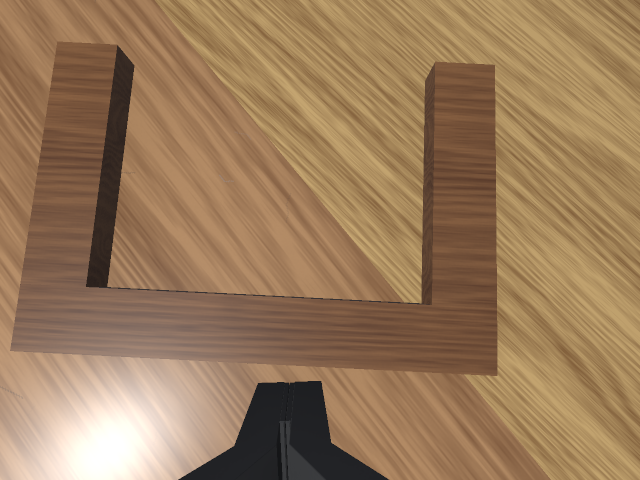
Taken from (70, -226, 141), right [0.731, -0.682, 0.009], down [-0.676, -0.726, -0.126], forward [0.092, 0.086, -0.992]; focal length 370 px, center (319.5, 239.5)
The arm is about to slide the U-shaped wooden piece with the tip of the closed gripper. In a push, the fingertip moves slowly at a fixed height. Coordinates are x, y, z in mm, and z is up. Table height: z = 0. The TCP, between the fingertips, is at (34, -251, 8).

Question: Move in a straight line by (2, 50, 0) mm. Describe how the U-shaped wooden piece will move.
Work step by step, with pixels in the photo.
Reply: The push goes from (290, 410) to (199, 299).
In the photo, it goes mostly up.
The center of mass is at (265, 245).
The push's line passes left of the center of mass.
Pushing up, left of the center of mass, turns it clockwise.
Answer: It slides, and turns clockwise by about 10° (seen from above).
